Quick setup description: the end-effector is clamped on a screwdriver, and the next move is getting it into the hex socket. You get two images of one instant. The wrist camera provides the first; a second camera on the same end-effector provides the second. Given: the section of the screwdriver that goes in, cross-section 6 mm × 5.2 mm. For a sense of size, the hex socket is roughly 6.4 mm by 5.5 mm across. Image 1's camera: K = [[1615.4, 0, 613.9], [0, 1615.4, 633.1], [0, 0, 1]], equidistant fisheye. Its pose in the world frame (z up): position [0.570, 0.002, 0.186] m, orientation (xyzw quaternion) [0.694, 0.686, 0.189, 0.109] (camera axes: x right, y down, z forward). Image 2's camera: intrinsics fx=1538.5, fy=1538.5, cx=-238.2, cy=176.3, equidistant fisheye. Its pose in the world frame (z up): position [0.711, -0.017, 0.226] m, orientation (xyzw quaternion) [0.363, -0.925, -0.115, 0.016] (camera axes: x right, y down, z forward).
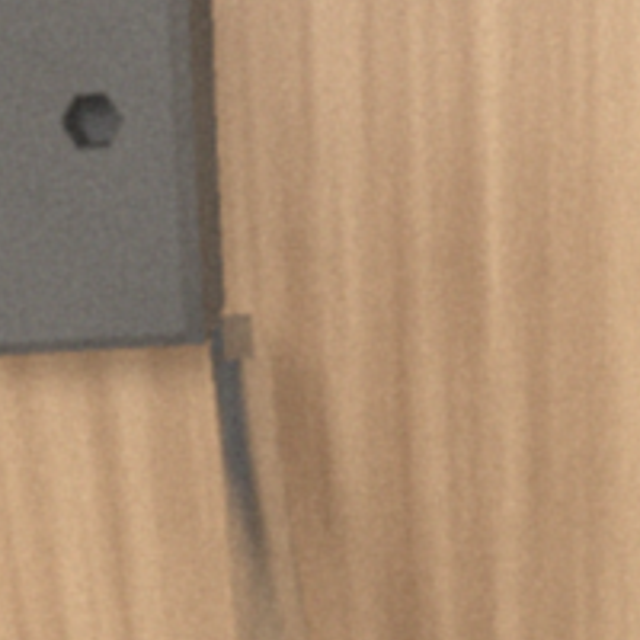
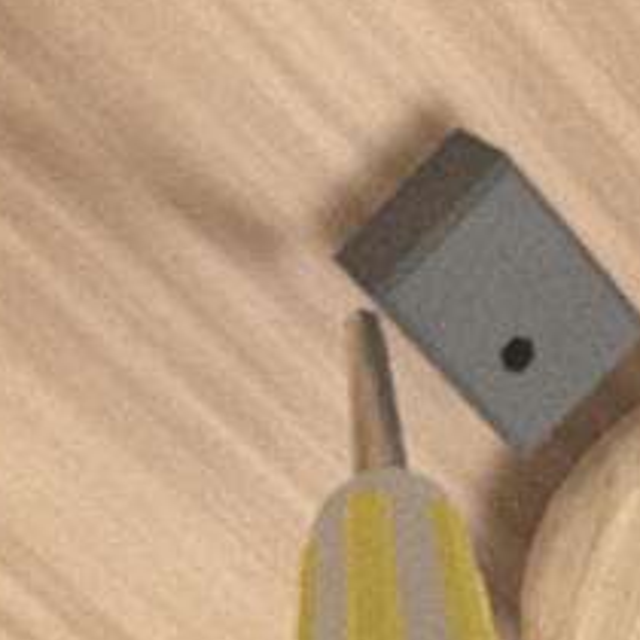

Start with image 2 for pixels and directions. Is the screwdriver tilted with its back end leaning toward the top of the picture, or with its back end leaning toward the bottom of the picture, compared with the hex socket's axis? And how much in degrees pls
Up, 5°

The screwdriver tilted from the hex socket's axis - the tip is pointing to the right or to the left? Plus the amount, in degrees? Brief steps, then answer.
Tip at [363, 326]
50 mm back along its center line: [375, 425]
If it were straight, that would be at [493, 462]
The difference has a component of 116.1 px to the left
At about 7.88 px/mm, that's 116.1 / 7.88 = 14.7 mm
Its back end leans asin(14.7 / 50) = 17° that way, so its tip points to the right
=> Right, 17°

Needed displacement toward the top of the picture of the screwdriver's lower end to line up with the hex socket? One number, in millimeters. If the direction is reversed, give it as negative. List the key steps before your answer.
Tip at [363, 326], hex socket at [518, 354]
Gap along the axis ≈ 0.9 mm
Pushed straight in, it lands at [361, 324]
Its miss has a component of 32.5 px toward the top of the picture
Scale that way ≈ 6.48 px/mm
Offset = 32.5 / 6.48 = 5.0 mm
=> -5.0
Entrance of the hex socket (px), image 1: [91, 122]
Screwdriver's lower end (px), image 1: [237, 334]
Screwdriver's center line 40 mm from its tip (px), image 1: [263, 566]
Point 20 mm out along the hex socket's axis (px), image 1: [47, 146]
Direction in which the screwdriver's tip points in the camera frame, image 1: [-0.24, -0.63, 0.73]
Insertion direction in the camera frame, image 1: [-0.11, -0.41, 0.90]
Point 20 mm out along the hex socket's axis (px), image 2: [573, 401]
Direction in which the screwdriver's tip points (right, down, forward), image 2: [0.35, -0.13, 0.93]
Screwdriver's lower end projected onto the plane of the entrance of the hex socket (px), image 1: [238, 332]
